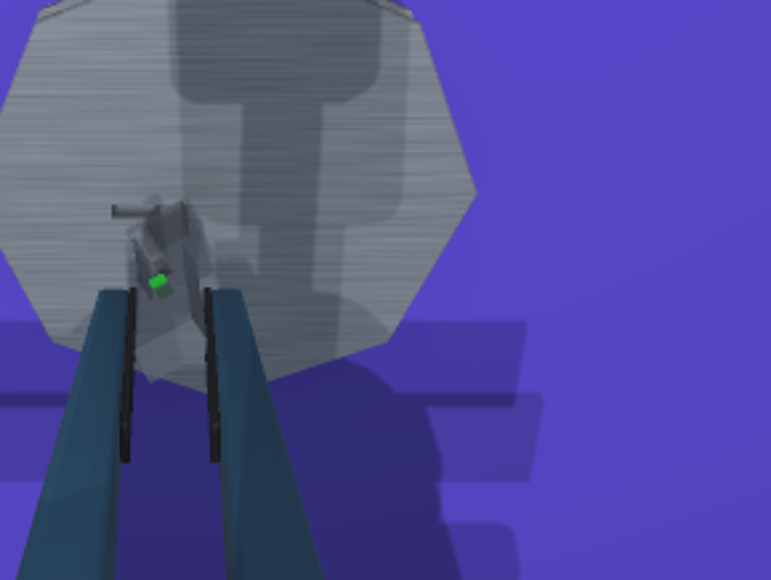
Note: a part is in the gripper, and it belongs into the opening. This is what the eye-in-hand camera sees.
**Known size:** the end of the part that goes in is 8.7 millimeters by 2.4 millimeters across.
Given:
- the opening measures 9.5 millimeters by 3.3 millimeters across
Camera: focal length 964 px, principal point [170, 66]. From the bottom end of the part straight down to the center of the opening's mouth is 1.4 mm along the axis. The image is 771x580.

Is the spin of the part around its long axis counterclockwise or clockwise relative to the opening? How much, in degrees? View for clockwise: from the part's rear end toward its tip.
counterclockwise, 31°

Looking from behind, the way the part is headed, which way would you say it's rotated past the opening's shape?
Counterclockwise.

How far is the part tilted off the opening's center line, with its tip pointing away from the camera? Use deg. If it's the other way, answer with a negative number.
+4

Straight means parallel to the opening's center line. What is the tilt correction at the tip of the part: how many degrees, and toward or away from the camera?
4° toward the camera

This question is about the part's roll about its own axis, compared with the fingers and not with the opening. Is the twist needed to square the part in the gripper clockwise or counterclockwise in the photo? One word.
clockwise

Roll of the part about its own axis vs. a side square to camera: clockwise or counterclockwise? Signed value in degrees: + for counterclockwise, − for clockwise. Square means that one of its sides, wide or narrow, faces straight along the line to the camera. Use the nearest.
+29

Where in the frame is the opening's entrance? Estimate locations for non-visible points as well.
[136, 212]

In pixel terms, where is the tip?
[165, 215]

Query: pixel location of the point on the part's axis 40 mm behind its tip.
[170, 331]

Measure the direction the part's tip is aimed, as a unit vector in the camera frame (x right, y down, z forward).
[-0.02, -0.31, 0.95]

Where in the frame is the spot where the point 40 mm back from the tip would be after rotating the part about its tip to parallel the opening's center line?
[163, 345]

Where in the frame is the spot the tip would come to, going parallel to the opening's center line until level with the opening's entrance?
[165, 211]
